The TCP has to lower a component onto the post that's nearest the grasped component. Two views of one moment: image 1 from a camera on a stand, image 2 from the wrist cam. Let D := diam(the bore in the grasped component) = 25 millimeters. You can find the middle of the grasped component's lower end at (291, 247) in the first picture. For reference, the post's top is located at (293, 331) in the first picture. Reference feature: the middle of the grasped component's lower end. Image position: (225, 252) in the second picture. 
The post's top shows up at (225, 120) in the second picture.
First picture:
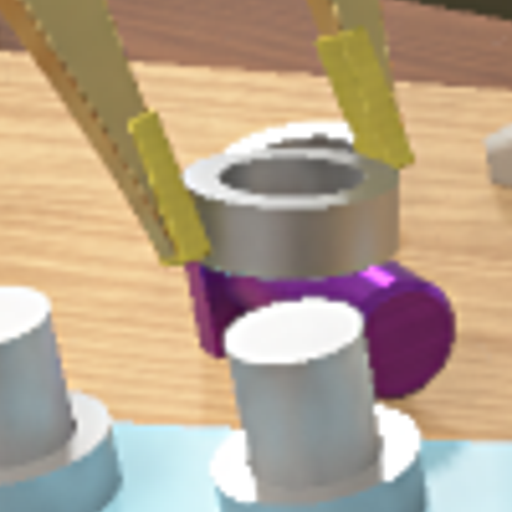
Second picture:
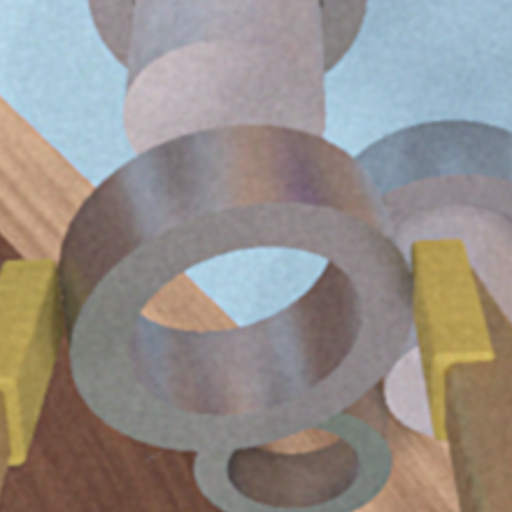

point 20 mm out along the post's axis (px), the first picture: (275, 229)
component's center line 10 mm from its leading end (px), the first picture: (291, 191)
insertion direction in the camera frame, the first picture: [0.07, 0.88, 0.47]
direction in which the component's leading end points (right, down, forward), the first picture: [-0.06, 0.94, 0.33]
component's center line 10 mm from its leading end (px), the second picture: (243, 316)
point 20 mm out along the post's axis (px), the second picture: (222, 240)
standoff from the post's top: 17.8 mm
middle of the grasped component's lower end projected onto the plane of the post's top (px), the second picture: (228, 146)
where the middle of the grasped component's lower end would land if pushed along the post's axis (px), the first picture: (308, 337)
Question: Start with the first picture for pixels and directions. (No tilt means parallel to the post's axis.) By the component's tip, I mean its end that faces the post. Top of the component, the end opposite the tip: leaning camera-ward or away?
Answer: Away
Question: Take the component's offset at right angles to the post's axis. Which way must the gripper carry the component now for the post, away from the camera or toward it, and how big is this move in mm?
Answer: Away from the camera, 3.5 mm.
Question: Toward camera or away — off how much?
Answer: 3.5 mm toward the camera.
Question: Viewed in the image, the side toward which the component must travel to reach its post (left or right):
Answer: Left
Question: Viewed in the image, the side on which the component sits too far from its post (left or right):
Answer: Right
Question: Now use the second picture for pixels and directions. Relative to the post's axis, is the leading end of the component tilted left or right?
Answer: left
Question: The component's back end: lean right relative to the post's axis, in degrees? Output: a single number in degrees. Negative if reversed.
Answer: 11
